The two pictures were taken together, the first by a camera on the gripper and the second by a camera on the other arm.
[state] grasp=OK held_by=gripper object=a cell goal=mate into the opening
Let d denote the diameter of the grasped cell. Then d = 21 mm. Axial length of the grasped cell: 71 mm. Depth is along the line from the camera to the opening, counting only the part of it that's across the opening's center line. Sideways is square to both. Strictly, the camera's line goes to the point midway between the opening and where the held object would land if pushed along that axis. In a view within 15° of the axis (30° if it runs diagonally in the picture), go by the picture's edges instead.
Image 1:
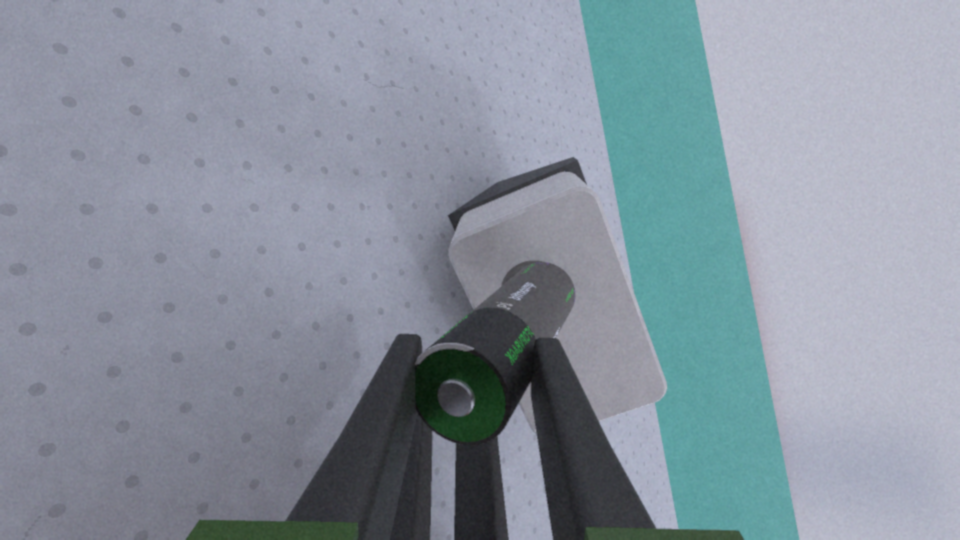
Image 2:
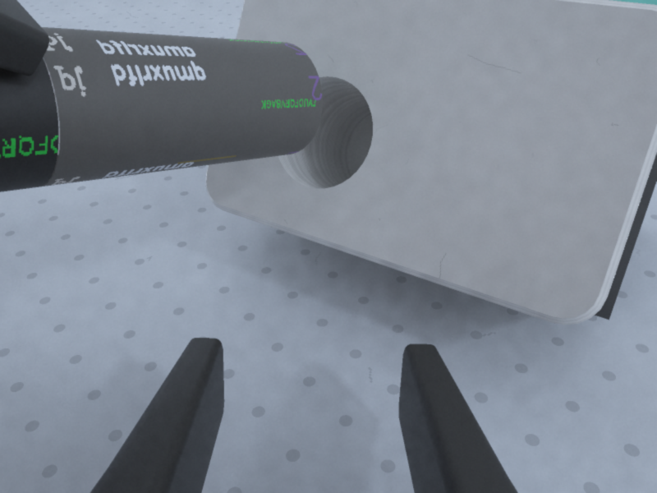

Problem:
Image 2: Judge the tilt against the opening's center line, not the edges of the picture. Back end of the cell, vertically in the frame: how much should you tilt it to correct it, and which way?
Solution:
16°, up

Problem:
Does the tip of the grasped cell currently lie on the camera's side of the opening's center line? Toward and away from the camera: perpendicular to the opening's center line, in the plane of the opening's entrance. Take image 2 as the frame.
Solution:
No

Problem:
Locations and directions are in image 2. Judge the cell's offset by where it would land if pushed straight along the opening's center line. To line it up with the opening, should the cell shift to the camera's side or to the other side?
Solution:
the camera's side

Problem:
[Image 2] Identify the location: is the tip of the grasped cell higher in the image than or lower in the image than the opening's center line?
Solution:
Higher

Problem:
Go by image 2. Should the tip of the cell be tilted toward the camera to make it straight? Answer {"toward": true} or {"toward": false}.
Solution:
{"toward": false}
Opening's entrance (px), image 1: [533, 291]
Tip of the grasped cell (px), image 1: [543, 292]
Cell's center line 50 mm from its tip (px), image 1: [492, 353]
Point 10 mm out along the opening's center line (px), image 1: [535, 302]
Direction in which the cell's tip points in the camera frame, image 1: [0.34, -0.21, 0.92]
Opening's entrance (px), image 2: [321, 132]
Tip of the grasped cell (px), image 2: [284, 99]
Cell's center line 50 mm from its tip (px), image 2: [9, 109]
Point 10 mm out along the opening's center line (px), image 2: [297, 125]
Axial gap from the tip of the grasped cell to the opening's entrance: 12.1 mm
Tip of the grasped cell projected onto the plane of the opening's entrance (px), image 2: [314, 111]
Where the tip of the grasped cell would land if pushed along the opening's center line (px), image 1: [540, 280]
